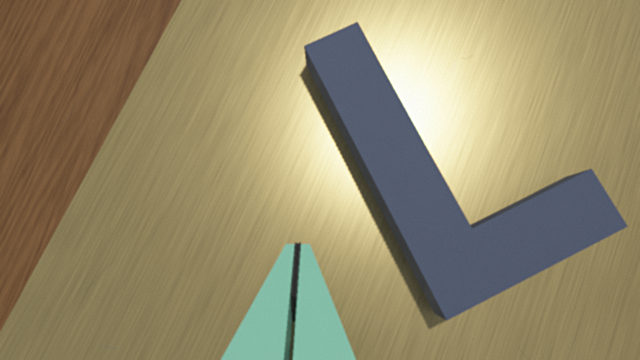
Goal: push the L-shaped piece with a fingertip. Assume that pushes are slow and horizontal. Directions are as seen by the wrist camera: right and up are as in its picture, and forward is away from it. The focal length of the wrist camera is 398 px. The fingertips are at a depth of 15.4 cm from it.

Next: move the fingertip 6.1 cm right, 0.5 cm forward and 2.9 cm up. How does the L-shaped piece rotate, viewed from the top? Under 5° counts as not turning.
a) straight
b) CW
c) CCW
a

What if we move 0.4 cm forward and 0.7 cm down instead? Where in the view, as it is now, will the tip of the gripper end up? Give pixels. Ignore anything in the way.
(299, 271)

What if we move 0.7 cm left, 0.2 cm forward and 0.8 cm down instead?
(281, 274)

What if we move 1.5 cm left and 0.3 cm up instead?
(260, 248)
